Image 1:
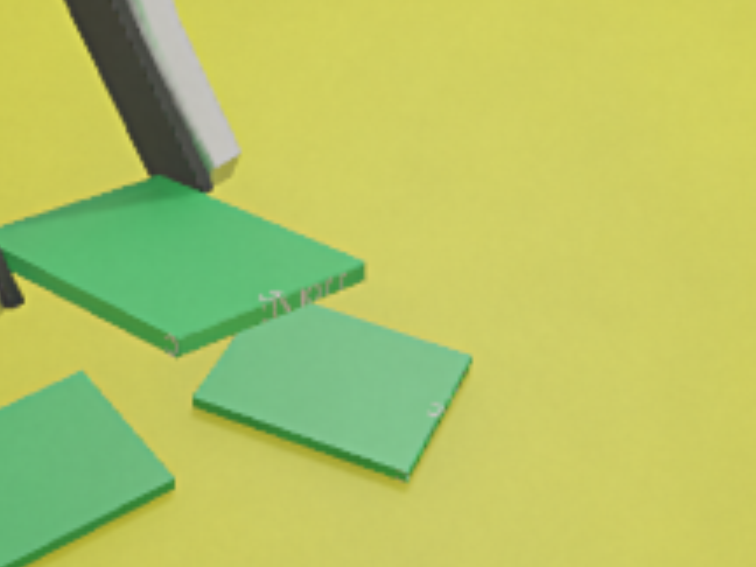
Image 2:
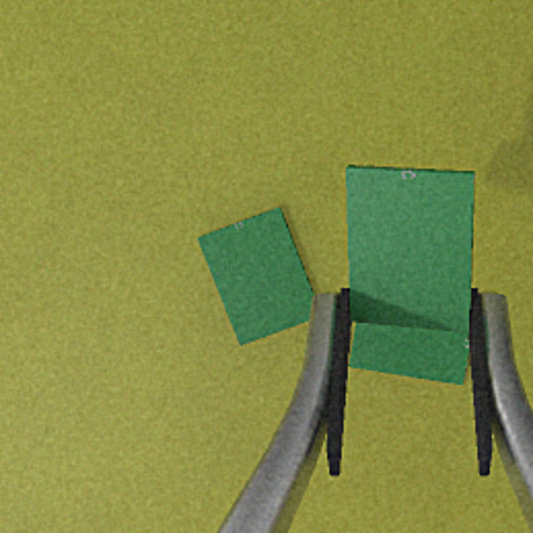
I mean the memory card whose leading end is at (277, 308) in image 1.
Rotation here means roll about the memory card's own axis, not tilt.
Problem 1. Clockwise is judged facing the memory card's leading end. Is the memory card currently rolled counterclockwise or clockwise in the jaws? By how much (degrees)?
Clockwise, 12°

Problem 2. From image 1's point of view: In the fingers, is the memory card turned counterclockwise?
No

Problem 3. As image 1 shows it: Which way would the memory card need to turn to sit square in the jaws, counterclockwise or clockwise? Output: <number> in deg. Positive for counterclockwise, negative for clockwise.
12

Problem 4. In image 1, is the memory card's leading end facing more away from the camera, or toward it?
Toward
